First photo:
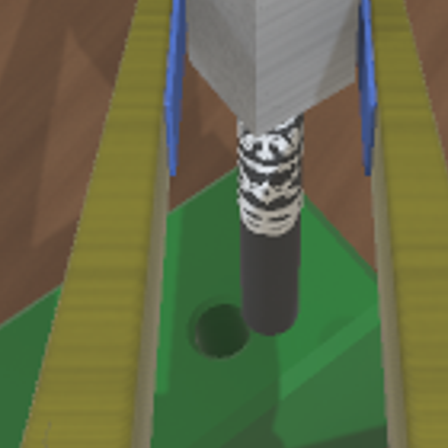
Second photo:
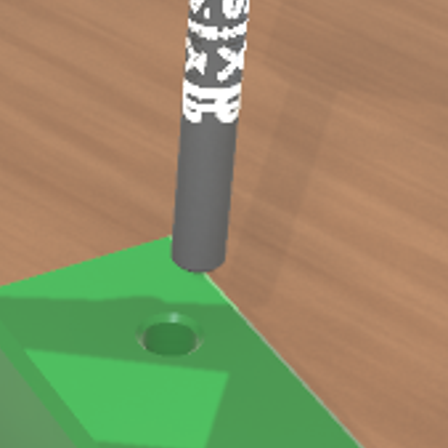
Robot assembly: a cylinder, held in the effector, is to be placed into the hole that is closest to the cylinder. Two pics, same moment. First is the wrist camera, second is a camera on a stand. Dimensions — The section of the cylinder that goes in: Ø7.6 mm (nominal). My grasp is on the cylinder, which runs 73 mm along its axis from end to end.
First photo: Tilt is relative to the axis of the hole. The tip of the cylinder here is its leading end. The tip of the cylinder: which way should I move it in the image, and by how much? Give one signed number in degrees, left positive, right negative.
-6°
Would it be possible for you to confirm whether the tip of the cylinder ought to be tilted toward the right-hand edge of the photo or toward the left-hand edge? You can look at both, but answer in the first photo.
It ought to be tilted toward the right-hand edge.
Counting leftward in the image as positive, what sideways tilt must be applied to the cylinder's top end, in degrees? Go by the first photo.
6°
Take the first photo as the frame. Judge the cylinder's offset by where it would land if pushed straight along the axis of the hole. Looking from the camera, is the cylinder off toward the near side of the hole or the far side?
Near side
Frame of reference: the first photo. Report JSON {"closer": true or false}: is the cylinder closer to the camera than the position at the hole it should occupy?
{"closer": true}
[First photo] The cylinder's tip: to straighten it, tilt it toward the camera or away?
Toward, by 2°.
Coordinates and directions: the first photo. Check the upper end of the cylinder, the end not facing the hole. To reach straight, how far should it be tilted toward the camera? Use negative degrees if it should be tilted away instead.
-2°
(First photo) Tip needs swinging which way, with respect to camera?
Toward the camera.
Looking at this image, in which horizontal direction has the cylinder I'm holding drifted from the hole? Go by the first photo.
To the right.
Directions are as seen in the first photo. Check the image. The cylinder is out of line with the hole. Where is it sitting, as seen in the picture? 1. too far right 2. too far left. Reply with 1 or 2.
1
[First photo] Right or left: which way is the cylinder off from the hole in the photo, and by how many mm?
Right, 6.8 mm
